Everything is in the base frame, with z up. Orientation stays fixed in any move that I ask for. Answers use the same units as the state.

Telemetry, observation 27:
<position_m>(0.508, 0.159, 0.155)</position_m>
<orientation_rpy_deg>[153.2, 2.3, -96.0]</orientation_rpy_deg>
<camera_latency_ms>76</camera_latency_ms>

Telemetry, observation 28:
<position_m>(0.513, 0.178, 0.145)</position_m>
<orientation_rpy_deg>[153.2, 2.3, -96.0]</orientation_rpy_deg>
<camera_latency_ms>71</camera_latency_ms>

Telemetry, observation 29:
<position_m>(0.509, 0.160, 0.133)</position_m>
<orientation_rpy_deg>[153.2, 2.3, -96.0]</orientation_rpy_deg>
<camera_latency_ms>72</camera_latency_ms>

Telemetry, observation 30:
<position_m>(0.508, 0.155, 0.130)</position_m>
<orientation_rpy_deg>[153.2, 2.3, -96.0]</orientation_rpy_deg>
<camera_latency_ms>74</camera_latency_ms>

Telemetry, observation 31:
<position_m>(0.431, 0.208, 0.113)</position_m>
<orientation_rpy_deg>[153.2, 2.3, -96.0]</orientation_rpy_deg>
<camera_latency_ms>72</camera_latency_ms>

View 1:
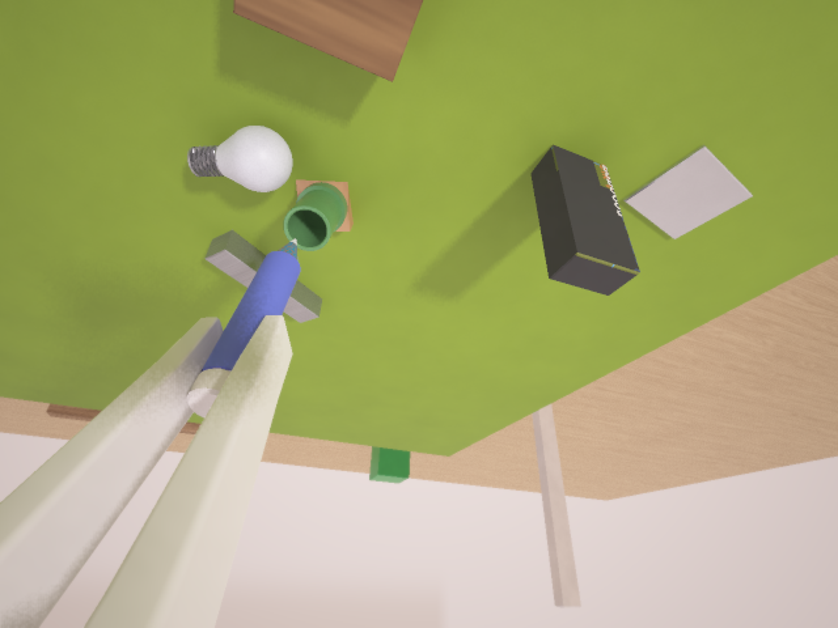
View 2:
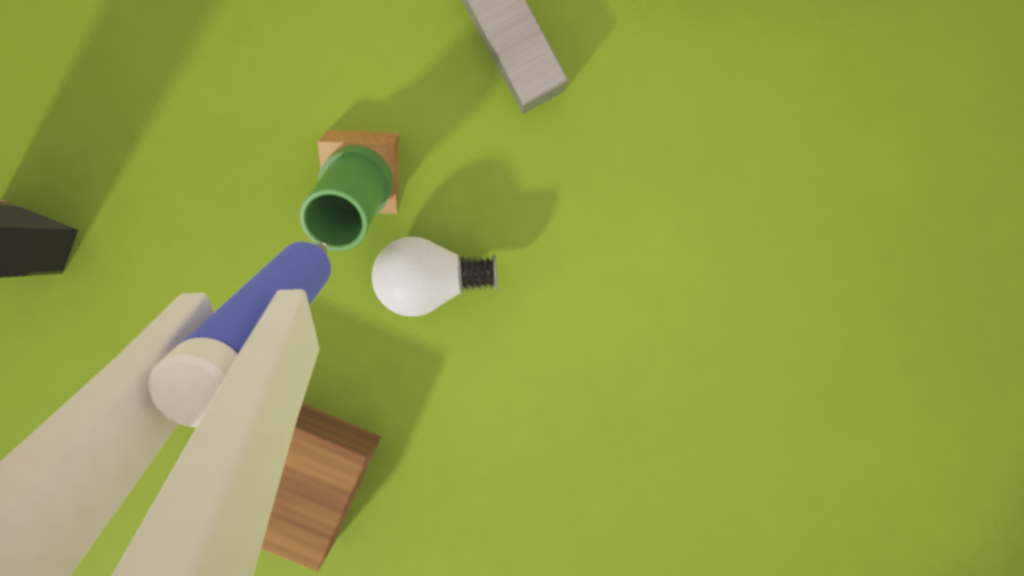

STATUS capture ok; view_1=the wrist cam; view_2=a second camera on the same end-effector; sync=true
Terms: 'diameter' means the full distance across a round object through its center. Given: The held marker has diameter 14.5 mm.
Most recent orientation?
[153.2, 2.3, -96.0]
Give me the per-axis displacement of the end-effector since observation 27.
(-0.077, 0.049, -0.042)
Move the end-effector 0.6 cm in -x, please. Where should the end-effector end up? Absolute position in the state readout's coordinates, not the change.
(0.425, 0.208, 0.113)
